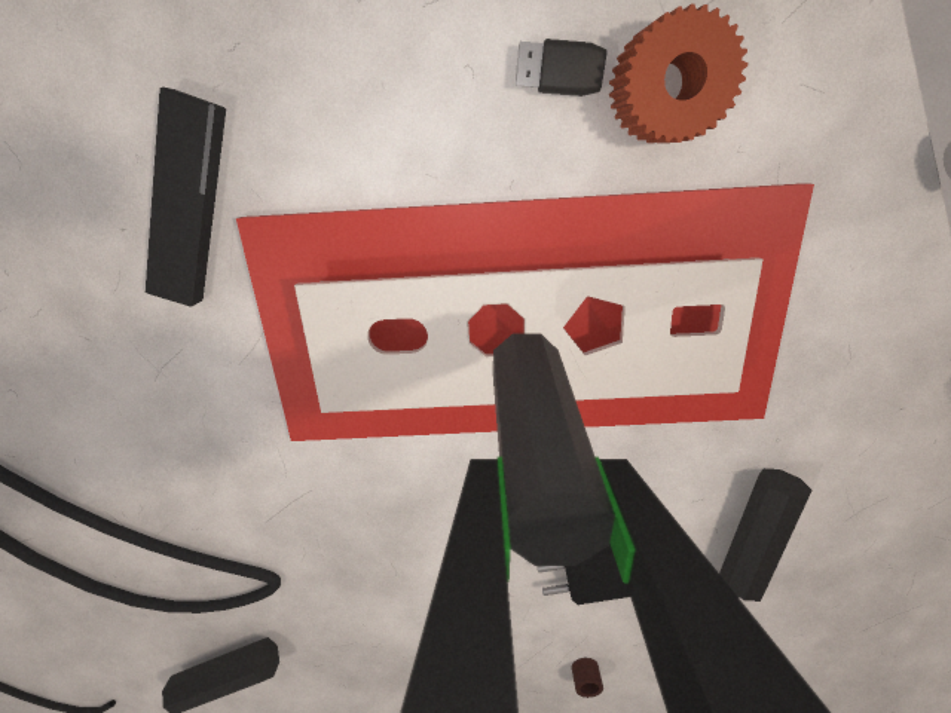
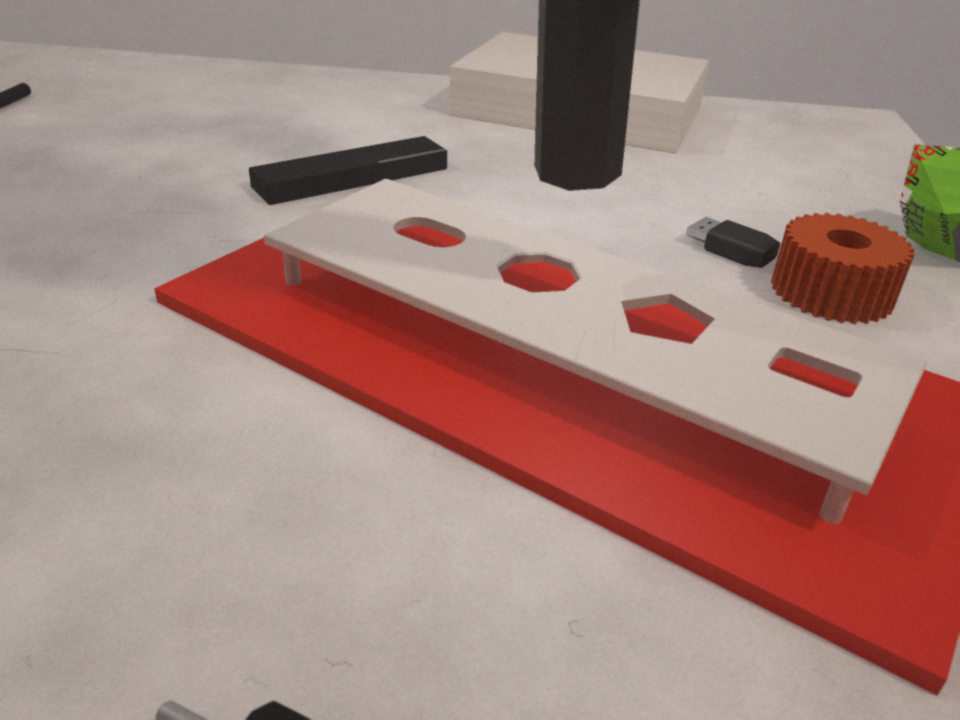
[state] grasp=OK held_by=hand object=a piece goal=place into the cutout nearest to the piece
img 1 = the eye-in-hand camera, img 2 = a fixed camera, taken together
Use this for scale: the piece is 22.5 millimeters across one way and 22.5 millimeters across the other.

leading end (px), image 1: [525, 361]
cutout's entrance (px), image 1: [496, 331]
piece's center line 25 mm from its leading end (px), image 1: [533, 403]
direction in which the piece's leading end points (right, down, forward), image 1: [-0.01, -0.48, 0.88]
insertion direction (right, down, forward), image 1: [0.00, -0.39, 0.92]
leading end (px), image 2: [577, 170]
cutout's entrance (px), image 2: [538, 271]
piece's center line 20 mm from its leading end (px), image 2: [582, 99]
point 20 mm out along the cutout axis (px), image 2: [544, 210]
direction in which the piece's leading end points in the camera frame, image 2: [0.02, 0.77, 0.64]
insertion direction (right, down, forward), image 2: [-0.04, 0.82, 0.57]
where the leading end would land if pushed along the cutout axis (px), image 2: [565, 278]
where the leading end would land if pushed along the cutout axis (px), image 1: [516, 327]
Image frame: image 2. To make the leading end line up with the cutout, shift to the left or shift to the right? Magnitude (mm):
left, 8.0 mm
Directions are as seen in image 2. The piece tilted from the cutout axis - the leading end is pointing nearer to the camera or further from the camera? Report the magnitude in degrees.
further, 5°
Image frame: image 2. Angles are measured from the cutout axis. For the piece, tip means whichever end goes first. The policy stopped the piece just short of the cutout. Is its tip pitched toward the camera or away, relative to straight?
Its tip is pitched away from the camera.
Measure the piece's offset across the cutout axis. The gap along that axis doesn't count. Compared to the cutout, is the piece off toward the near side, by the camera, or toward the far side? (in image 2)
Toward the near side, 3.1 mm.
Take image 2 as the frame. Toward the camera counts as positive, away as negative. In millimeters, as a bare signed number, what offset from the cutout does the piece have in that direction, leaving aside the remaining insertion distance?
3.1
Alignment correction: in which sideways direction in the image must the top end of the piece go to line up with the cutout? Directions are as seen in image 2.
Right
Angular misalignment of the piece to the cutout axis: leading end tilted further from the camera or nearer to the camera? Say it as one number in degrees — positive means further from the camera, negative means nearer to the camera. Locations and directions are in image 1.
-6
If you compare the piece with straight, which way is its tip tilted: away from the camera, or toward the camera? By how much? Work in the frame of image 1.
Toward the camera, 6 degrees
